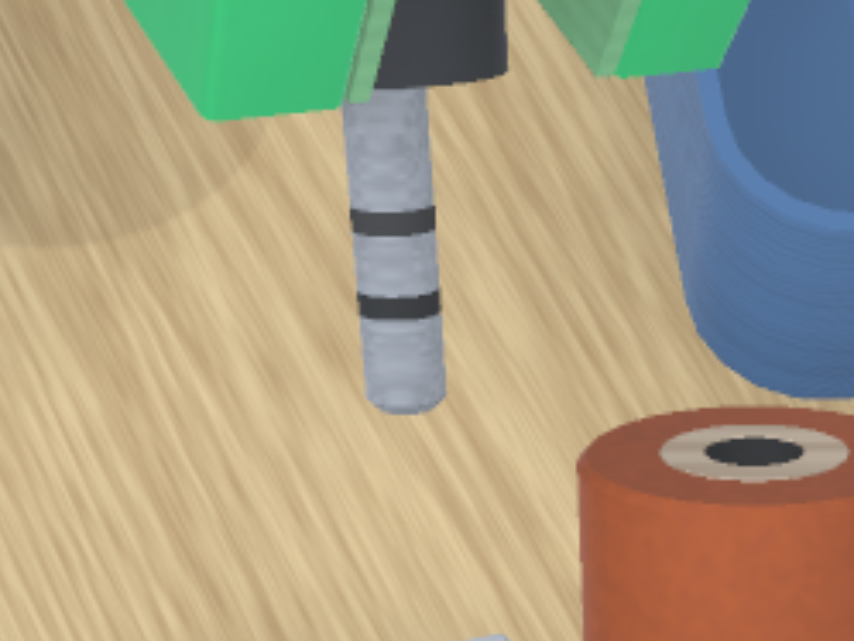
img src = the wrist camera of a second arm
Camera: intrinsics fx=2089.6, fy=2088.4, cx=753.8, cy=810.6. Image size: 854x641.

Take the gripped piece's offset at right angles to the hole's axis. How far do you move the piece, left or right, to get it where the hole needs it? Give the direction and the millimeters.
14.6 mm right
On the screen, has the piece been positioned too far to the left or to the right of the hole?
It has been positioned too far to the left.
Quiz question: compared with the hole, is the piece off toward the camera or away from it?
Away from it
